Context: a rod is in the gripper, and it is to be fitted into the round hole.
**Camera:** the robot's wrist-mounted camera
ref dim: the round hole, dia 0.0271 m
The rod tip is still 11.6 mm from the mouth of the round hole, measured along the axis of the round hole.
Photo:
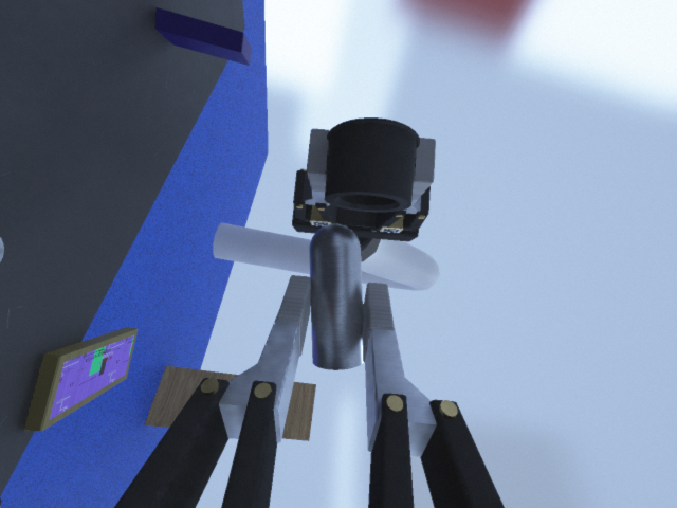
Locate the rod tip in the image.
(334, 224)
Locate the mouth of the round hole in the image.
(367, 203)
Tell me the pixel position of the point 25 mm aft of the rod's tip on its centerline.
(335, 276)
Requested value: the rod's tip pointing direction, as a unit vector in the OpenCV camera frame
[-0.03, -1.00, 0.03]
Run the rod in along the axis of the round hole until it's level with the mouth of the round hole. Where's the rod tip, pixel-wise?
(336, 200)
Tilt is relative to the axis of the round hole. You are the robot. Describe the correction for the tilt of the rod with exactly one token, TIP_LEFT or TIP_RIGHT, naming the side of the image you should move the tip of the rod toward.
TIP_RIGHT
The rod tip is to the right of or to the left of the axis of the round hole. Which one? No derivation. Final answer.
Left
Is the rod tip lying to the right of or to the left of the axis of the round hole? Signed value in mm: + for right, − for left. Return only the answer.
-14.9
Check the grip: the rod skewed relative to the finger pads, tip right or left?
Left
